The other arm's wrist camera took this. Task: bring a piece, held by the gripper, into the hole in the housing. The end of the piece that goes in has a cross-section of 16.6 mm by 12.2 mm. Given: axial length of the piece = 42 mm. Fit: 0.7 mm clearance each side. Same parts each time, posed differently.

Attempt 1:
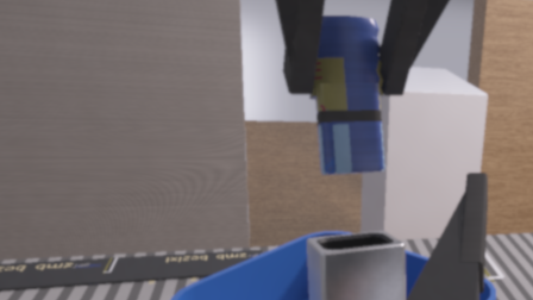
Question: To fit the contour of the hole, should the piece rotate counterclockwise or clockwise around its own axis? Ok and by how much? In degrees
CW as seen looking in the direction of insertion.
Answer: Counterclockwise, 9°

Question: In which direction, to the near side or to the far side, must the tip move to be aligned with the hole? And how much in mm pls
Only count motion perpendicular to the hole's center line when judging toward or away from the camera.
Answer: Near side, 0.1 mm

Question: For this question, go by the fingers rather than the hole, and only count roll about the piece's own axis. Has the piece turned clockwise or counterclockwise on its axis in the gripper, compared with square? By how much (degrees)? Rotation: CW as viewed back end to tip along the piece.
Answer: Clockwise, 9°

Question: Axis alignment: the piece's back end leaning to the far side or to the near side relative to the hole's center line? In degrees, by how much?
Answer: Far side, 9°

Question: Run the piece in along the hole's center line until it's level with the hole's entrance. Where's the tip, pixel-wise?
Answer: [355, 240]

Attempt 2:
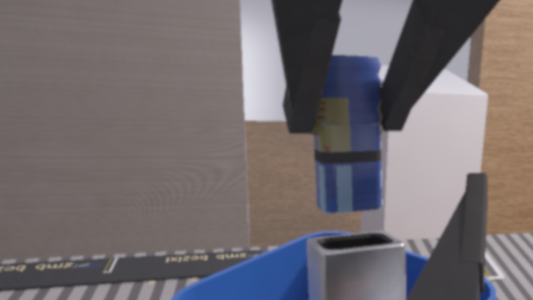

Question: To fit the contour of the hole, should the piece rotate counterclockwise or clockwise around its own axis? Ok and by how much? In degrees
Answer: Clockwise, 1°

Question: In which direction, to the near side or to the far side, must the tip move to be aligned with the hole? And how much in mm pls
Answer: Near side, 2.6 mm

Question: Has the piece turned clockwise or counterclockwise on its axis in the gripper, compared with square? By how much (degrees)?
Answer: Clockwise, 1°

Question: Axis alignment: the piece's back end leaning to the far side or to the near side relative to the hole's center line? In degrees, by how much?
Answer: 0°

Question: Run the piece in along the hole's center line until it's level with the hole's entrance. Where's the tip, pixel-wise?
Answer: [350, 239]

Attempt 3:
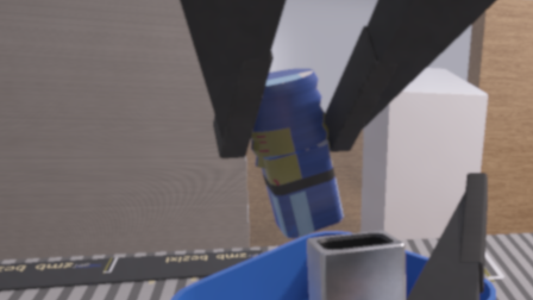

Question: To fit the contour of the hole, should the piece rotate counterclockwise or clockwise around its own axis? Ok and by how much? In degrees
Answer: Clockwise, 5°

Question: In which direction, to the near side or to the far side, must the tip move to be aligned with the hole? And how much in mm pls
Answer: Near side, 3.7 mm

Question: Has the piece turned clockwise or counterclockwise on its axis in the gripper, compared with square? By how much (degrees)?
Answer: Counterclockwise, 2°

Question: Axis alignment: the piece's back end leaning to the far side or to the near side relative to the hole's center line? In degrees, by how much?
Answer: Near side, 19°

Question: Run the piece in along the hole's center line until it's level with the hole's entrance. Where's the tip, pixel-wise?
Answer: [311, 240]

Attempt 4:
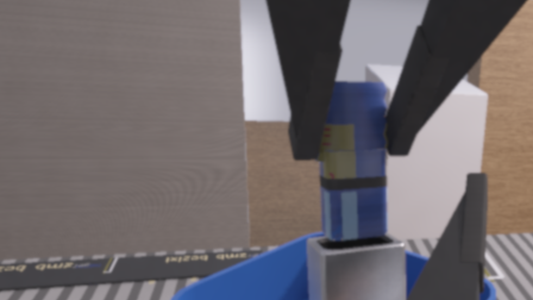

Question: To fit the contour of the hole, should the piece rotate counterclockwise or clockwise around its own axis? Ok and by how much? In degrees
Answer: 0°

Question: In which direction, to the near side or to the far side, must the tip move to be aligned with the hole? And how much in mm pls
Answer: 0.0 mm

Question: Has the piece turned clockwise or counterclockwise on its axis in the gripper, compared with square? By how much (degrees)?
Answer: 0°

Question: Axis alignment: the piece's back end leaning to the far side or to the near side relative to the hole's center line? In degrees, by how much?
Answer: 0°

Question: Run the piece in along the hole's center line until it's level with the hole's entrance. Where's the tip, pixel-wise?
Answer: [355, 240]

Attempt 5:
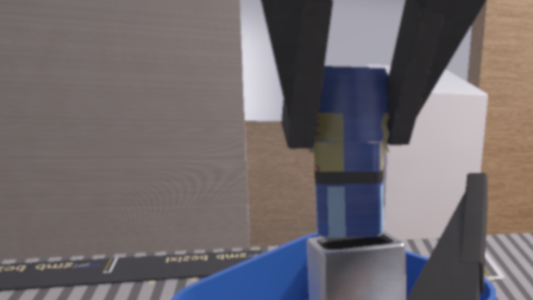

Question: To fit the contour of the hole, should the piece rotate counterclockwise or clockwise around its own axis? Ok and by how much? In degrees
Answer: Counterclockwise, 20°

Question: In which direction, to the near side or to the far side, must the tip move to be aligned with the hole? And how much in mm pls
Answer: Far side, 11.9 mm

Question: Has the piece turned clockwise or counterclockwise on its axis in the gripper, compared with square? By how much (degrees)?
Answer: Clockwise, 20°

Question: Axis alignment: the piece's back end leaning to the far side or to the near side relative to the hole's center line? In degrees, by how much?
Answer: Near side, 2°

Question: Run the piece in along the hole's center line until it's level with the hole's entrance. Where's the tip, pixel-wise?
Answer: [352, 252]
